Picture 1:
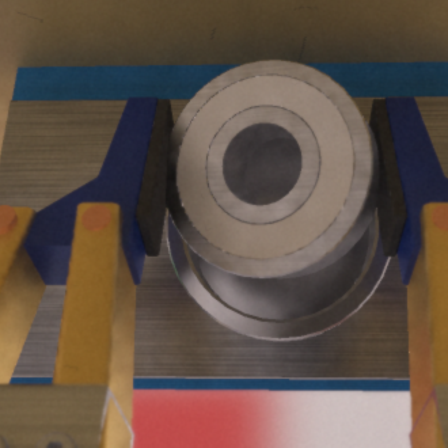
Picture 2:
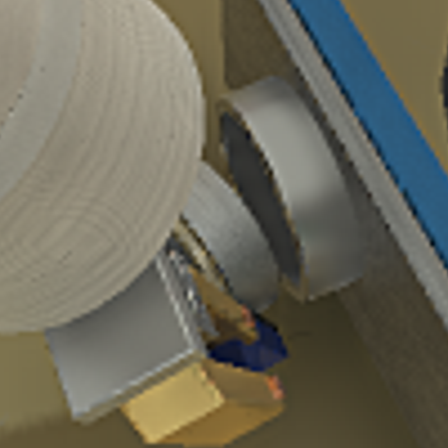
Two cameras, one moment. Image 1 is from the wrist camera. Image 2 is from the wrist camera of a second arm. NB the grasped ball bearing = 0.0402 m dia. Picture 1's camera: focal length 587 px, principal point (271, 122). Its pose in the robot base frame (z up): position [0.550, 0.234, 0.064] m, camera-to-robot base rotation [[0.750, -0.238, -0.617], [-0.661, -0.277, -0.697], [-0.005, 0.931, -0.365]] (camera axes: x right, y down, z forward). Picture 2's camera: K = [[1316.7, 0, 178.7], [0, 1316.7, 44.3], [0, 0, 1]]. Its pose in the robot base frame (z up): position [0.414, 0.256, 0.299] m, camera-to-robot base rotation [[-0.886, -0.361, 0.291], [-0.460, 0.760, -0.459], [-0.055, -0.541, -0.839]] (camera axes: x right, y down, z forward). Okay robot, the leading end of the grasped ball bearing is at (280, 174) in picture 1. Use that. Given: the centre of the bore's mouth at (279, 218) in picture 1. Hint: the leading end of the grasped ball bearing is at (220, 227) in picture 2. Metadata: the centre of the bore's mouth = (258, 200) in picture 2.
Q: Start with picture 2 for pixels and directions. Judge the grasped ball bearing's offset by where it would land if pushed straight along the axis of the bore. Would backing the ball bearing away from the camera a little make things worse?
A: Yes
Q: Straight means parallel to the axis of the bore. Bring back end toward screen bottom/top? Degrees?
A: Toward screen top, 12°
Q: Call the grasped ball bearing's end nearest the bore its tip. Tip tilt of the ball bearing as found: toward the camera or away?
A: As found, the tip is tilted 12° away from the camera.
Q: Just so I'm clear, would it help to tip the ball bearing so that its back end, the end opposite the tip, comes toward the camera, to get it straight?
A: No
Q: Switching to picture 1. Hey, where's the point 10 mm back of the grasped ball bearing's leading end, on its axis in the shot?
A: (265, 165)
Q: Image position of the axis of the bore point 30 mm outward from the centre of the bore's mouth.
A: (275, 179)
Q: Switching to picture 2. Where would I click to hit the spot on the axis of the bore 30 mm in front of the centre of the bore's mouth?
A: (132, 252)
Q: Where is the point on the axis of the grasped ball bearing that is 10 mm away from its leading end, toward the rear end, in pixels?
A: (185, 252)
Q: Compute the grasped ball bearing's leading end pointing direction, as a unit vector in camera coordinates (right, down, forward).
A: [0.78, -0.49, 0.39]
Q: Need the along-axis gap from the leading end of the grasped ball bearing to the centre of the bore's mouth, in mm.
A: 9.2 mm
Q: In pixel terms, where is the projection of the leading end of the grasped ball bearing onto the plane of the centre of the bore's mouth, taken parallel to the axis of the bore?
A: (258, 211)
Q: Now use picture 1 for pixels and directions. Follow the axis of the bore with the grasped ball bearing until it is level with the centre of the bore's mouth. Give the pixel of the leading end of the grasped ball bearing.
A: (281, 186)
